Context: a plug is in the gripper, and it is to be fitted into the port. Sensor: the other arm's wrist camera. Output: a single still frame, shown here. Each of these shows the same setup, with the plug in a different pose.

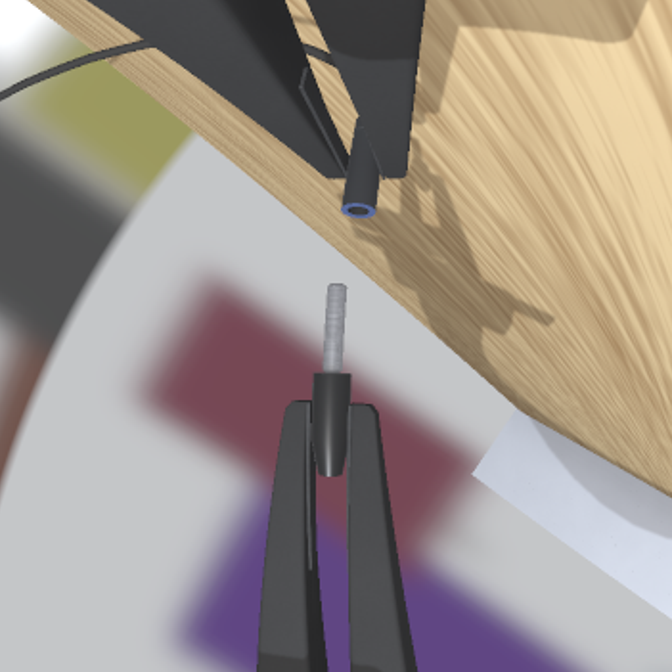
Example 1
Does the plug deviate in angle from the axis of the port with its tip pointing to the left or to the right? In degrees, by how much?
left, 2°
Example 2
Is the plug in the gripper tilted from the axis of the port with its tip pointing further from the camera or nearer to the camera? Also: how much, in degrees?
nearer, 8°

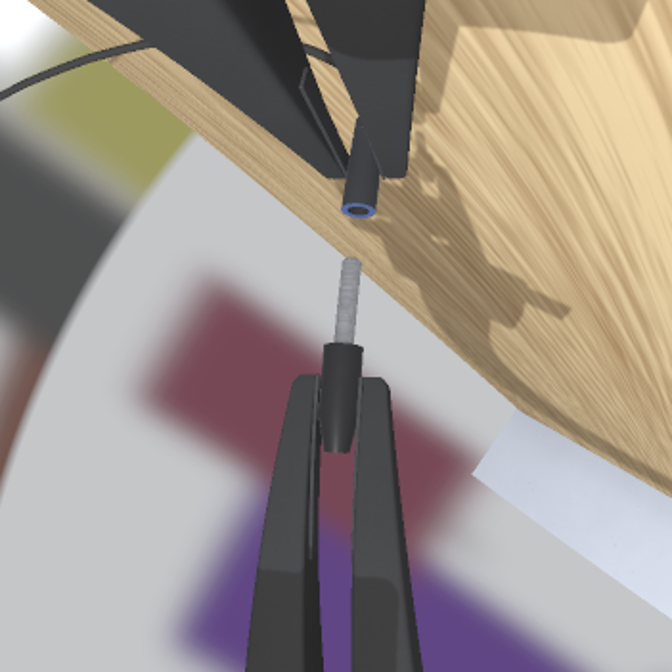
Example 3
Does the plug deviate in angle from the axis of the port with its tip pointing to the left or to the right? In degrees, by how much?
0°
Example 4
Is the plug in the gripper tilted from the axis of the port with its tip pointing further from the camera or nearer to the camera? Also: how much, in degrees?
0°

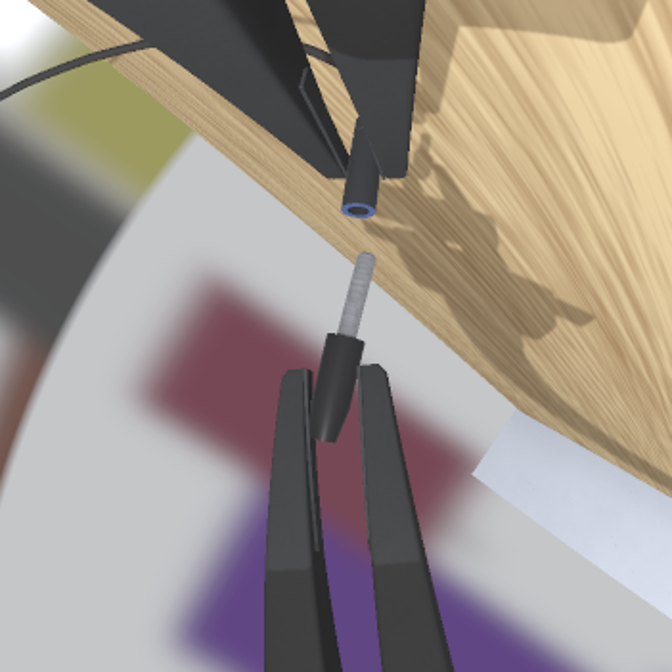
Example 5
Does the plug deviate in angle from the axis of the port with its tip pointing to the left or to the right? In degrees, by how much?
right, 9°

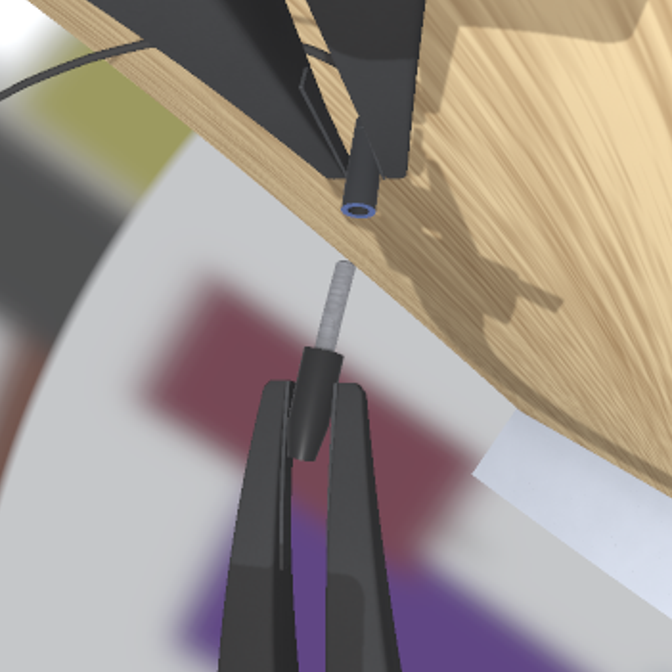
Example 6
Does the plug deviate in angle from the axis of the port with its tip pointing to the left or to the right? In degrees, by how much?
right, 8°

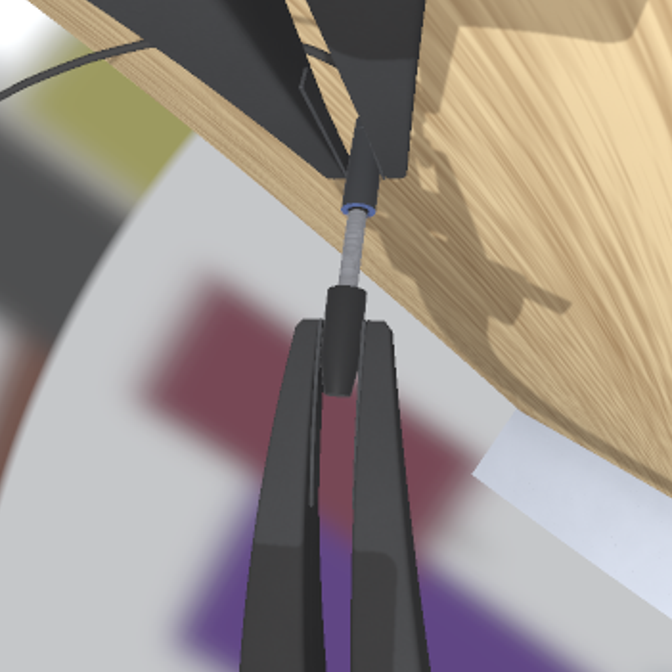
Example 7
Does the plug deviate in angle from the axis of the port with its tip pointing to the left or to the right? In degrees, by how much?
right, 1°
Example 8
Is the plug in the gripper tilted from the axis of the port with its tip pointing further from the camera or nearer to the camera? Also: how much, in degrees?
further, 3°
